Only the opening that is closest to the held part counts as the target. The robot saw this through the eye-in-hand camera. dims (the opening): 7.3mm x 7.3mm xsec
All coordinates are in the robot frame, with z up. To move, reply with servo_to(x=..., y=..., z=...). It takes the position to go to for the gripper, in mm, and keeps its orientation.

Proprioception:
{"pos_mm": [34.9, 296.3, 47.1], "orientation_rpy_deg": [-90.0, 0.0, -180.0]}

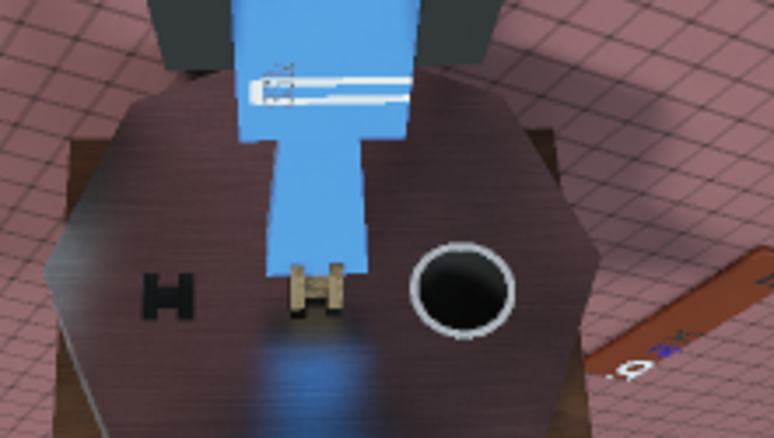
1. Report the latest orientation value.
[-90.0, 0.0, -180.0]
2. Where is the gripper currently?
[34.9, 296.3, 47.1]
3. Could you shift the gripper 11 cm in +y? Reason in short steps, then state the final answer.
Now at [34.9, 296.3, 47.1]
Move by [0.0, 110.0, 0.0]
x: 34.9 + 0.0 = 34.9
y: 296.3 + 110.0 = 406.3
z: 47.1 + 0.0 = 47.1
=> servo_to(x=34.9, y=406.3, z=47.1)
